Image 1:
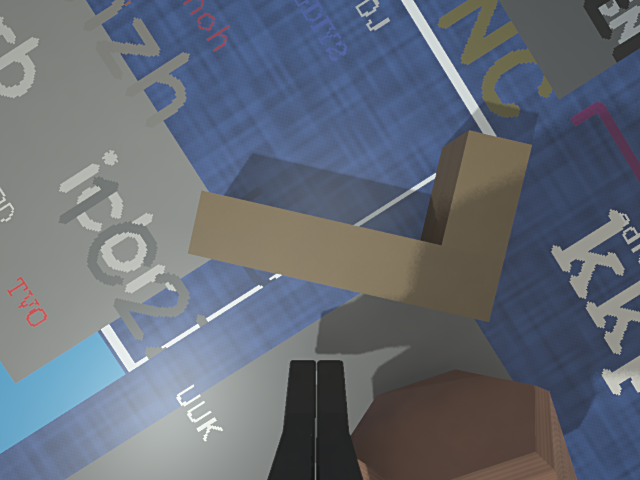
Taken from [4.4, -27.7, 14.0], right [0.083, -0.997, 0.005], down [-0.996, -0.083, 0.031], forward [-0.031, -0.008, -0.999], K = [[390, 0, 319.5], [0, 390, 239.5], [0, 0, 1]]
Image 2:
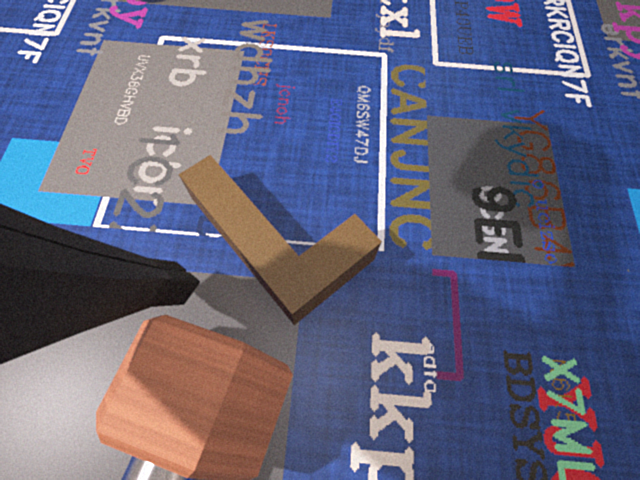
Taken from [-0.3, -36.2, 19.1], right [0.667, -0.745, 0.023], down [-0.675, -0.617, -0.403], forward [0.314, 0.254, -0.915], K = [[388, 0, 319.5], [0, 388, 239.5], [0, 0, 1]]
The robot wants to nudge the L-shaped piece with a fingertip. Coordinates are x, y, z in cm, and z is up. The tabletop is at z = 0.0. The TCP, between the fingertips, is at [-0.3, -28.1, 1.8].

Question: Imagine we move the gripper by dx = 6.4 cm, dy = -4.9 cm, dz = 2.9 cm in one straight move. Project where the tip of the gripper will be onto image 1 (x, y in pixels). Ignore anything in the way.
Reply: [541, 174]

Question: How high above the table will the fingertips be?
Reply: 4.6 cm

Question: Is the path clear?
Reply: Yes

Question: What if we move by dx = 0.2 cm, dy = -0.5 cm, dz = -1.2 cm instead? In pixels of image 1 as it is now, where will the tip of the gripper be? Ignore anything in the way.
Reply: [330, 359]

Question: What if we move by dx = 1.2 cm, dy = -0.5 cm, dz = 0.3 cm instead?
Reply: [334, 341]
